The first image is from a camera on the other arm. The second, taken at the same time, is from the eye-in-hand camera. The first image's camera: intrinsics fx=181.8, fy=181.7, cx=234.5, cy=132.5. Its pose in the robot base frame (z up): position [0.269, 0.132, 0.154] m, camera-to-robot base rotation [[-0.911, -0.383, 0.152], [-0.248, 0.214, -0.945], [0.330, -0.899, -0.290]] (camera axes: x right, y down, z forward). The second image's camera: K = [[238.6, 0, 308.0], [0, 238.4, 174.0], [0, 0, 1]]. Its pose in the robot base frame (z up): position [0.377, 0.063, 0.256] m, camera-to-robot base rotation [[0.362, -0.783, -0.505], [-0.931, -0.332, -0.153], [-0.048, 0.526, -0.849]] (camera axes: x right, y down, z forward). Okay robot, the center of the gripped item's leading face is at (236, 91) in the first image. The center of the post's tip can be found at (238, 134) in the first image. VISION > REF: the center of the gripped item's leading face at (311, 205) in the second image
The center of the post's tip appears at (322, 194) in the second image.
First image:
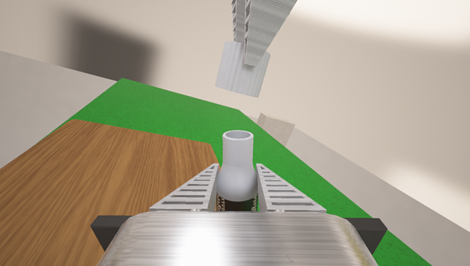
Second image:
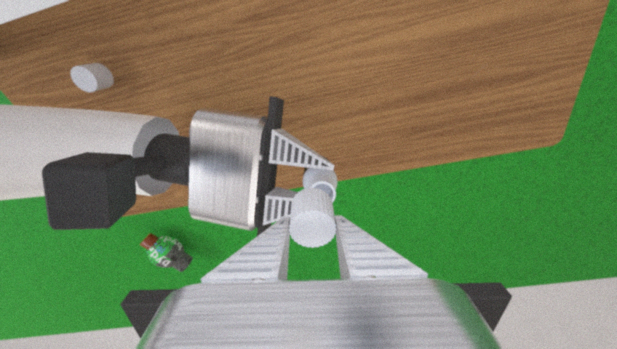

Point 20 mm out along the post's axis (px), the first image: (238, 102)
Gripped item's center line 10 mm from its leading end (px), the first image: (241, 72)
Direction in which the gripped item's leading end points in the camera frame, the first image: [-0.25, 0.93, 0.26]
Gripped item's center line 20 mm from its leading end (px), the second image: (312, 227)
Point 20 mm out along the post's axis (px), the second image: (323, 204)
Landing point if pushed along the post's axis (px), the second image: (311, 191)
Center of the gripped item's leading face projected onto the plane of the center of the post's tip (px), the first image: (236, 138)

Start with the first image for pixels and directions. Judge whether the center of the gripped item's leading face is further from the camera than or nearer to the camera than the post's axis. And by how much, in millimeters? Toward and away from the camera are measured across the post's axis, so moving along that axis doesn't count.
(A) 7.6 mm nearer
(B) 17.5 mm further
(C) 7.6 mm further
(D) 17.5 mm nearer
A

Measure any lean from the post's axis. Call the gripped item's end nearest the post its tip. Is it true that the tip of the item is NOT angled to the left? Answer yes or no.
no

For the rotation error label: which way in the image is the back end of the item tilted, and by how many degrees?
Right, 14°
